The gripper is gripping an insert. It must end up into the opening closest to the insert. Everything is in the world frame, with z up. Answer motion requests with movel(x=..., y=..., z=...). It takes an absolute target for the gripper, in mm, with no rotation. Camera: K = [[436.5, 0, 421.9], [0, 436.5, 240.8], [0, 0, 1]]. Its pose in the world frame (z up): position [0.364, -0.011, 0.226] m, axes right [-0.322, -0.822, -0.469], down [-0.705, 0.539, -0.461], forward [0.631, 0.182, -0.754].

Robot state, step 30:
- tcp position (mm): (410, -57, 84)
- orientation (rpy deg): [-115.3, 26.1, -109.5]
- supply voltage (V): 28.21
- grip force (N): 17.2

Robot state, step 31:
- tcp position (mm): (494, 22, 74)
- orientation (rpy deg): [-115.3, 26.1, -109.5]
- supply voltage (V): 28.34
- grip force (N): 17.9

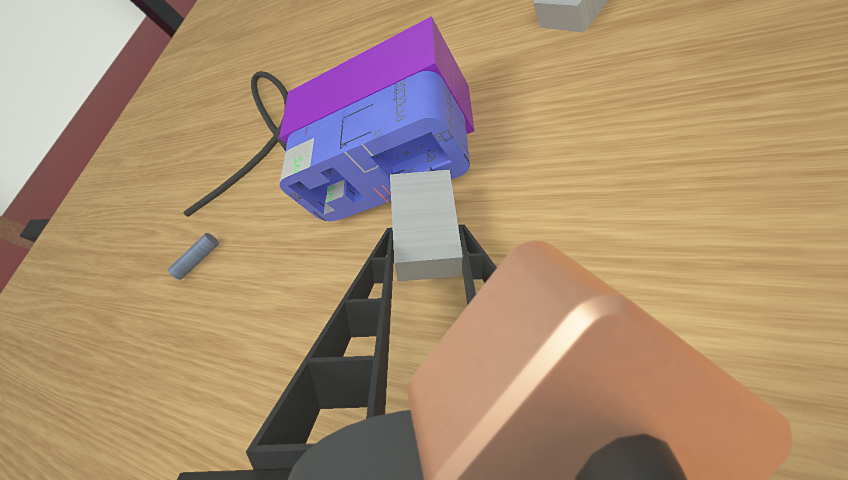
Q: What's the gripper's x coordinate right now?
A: 494 mm

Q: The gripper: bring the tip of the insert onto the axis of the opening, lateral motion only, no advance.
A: movel(x=494, y=22, z=84)
